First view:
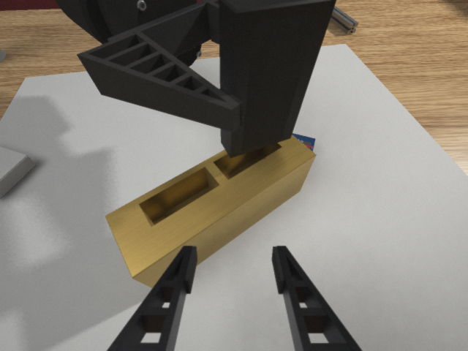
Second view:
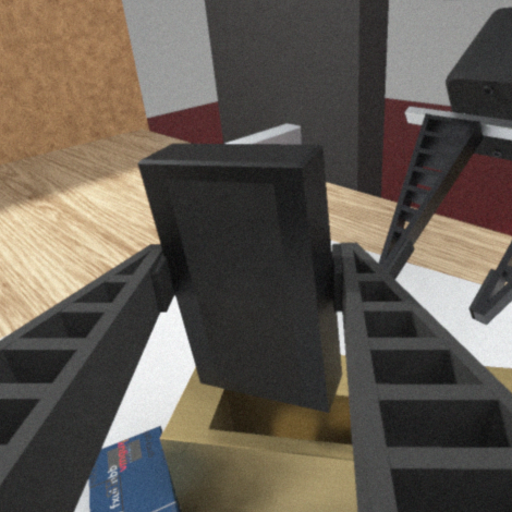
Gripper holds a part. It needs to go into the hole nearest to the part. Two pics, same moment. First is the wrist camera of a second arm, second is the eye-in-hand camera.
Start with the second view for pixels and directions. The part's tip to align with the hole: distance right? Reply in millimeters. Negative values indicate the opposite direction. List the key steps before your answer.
Tip at (271, 381), hole at (285, 412)
Gap along the axis ≈ 12.6 mm
Pushed straight in, it lands at (273, 406)
Its miss has a component of 11.0 px left
Scale that way ≈ 2.9 px/mm
Offset = 11.0 / 2.9 = 3.8 mm
So: 3.8

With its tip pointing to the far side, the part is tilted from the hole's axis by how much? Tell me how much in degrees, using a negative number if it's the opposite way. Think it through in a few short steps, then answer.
Tip at (271, 381)
50 mm back along its center line: (247, 254)
If it were straight, that would be at (257, 254)
The difference has a component of 1.8 px to the far side
At about 1.82 px/mm, that's 1.8 / 1.82 = 1.0 mm
Its rear end leans asin(1.0 / 50) = 1° that way, so its tip points to the near side
So: -1

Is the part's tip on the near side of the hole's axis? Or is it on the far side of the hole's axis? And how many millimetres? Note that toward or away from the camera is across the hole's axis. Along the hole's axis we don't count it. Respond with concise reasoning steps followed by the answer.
The second view: tip at (271, 381), hole at (285, 412)
The first view: tip at (256, 141), hole at (248, 154)
Let g be the gap along the axis, d the offset away from the second view's camera, and s the offset to the right in the second view
s ≈ -3.8 mm
In the second view it looks 10.2 mm out along the axis: 0.63 g + 0.78 d + 0.01 s = 10.2
In the first view it looks 9.2 mm out along the axis: 0.64 g - 0.41 d - 0.65 s = 9.2
Solving: g = 12.5 mm, d = 3.1 mm
So: Far side, 3.1 mm

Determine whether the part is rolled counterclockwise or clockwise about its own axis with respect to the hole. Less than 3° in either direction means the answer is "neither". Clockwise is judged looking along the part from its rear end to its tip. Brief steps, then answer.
Across its tip, its midline runs from (214, 369) to (333, 394)
Matched to the hole, that would run from (209, 378) to (336, 384)
So it's rolled about 11° clockwise
So: Clockwise

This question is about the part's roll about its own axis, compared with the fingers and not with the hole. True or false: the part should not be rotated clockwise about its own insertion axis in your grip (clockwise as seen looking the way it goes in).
True

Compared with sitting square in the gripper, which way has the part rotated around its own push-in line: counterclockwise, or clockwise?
It has rotated clockwise, by 18 degrees.

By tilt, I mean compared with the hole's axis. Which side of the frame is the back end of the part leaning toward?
Left

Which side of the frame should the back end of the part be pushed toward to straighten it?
Right

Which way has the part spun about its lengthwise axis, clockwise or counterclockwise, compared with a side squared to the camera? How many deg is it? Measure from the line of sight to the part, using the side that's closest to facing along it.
Clockwise, 32°
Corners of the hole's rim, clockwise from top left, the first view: (212, 162), (265, 132), (282, 146), (228, 179)
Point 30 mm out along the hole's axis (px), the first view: (250, 123)
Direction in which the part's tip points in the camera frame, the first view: [-0.04, 0.59, 0.81]
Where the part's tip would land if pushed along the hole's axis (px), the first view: (254, 153)
